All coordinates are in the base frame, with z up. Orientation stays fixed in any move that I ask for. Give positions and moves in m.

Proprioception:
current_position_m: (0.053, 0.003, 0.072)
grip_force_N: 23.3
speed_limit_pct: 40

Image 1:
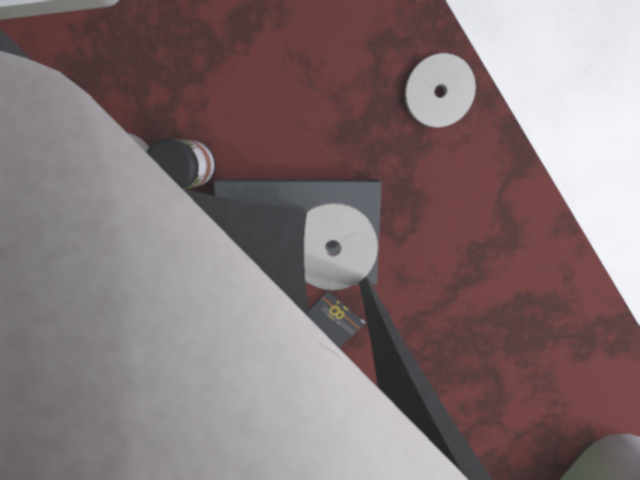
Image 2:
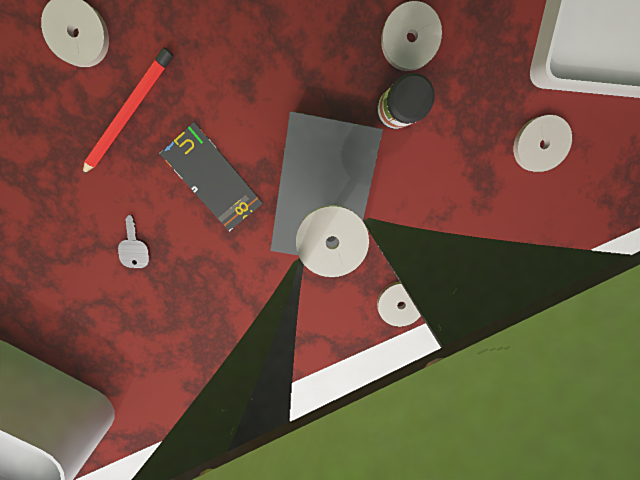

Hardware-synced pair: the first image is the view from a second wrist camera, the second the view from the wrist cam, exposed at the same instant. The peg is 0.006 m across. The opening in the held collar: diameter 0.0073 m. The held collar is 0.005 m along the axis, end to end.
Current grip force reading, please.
23.3 N
